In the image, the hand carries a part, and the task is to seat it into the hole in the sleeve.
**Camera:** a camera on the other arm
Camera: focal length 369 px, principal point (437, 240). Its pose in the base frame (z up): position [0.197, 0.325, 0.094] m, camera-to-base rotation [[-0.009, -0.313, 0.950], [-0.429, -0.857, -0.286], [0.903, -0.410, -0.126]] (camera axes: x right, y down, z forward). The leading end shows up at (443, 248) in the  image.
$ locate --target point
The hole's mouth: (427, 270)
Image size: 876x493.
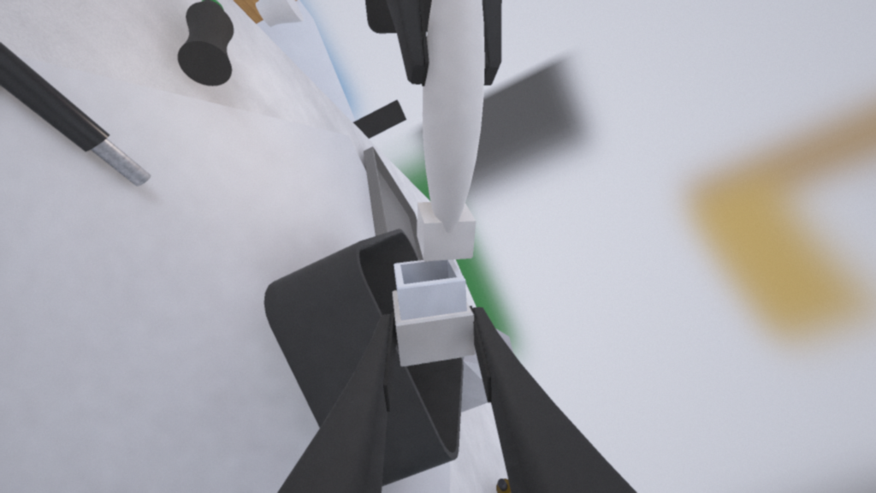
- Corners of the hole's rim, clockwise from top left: (400, 264), (447, 258), (457, 277), (403, 284)
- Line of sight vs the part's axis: 60 deg
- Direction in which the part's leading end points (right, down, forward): [-0.03, 0.88, 0.48]
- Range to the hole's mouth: 10.9 cm
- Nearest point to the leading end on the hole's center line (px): (425, 251)
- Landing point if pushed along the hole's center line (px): (444, 266)
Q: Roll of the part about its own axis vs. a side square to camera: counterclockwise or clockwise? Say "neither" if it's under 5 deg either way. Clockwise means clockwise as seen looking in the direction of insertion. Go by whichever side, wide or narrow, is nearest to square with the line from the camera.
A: Counterclockwise
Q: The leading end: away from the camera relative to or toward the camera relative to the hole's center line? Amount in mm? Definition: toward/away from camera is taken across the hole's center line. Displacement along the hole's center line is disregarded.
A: 2.0 mm away
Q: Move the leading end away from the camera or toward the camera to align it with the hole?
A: Toward
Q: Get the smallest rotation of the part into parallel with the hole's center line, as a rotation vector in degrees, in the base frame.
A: [-6, 4, -10]
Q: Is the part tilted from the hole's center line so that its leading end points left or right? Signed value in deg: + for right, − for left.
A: -5
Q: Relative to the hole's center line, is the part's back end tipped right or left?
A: Right
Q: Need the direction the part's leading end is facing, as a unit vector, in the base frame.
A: [0.19, -0.87, -0.45]
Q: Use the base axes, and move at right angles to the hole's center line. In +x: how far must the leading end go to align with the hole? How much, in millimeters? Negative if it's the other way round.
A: -2.1
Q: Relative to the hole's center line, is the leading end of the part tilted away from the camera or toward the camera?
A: Away
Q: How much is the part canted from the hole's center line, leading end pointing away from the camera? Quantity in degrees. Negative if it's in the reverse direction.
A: 11
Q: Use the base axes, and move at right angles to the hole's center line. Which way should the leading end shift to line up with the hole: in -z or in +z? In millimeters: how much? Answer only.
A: 4.9 mm -z
